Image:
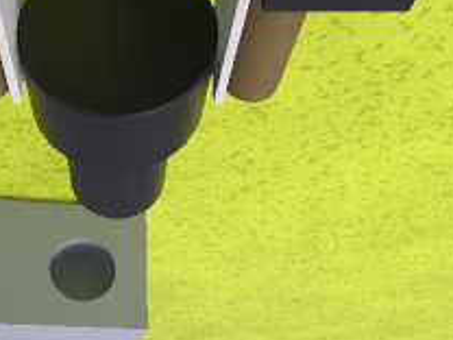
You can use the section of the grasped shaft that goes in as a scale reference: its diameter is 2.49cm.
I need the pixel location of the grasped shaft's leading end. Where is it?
[117, 174]
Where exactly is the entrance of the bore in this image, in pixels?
[82, 269]
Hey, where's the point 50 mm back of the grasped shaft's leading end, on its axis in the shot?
[117, 53]
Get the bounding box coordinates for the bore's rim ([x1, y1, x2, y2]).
[49, 238, 115, 301]
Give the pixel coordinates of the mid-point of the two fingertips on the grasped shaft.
[117, 65]
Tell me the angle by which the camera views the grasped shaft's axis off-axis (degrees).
27 degrees
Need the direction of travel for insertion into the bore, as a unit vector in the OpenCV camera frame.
[-0.16, 0.29, 0.94]
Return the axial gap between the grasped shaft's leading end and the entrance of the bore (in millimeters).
82.8 mm
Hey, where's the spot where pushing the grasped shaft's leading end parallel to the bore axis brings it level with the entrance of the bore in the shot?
[82, 272]
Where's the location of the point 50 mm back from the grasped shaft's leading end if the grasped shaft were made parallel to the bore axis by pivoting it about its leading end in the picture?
[159, 57]
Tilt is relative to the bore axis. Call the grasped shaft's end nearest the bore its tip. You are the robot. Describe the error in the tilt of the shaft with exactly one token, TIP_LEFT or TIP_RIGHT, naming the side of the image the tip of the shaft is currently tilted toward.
TIP_RIGHT
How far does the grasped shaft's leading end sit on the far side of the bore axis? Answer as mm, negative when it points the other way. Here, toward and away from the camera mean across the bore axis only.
-1.2
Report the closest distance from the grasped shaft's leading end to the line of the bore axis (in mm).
1.3 mm
